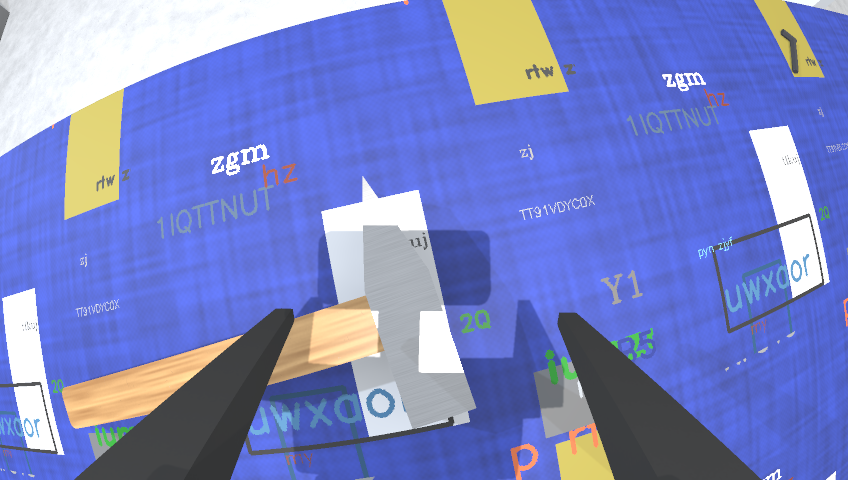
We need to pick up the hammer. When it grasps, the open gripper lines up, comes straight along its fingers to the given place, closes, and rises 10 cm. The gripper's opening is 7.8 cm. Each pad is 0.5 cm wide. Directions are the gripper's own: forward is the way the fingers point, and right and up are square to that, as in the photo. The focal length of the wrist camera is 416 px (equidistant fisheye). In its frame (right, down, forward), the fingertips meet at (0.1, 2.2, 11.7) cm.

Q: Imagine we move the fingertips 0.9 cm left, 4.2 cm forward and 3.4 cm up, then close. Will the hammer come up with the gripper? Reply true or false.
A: false

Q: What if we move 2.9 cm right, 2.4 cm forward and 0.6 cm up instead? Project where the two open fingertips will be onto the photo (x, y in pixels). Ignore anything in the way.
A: (397, 262) and (618, 263)

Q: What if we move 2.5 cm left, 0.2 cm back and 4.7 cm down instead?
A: (247, 419) and (463, 433)
